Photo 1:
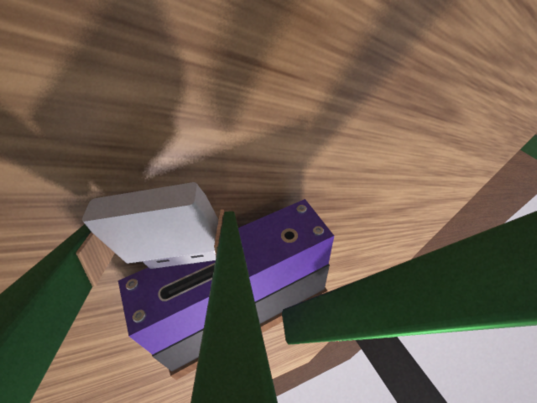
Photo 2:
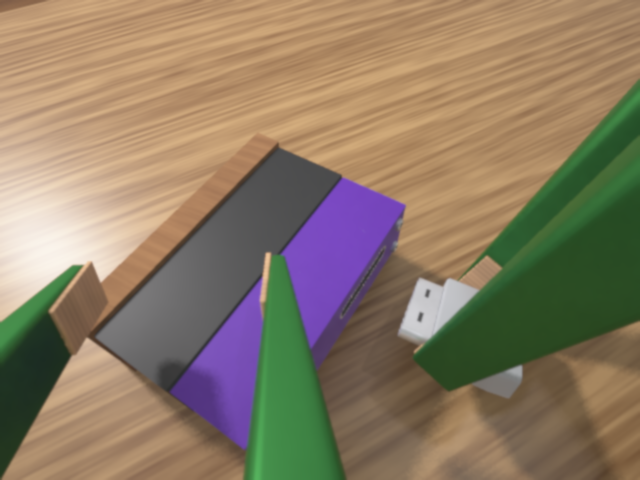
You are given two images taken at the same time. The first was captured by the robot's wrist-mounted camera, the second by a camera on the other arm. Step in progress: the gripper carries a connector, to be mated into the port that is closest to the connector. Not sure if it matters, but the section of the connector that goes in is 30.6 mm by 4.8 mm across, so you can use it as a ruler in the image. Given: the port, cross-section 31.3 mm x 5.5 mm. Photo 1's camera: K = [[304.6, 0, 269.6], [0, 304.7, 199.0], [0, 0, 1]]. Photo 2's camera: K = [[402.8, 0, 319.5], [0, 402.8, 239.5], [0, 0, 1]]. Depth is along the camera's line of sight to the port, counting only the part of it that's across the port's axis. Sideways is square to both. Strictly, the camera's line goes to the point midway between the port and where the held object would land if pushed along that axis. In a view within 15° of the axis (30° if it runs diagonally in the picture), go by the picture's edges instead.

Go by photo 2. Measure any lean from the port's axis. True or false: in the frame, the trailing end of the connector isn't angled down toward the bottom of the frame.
True
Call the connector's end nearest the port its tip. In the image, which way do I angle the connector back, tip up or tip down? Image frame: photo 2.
Tip up
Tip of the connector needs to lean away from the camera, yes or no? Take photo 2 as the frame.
Yes
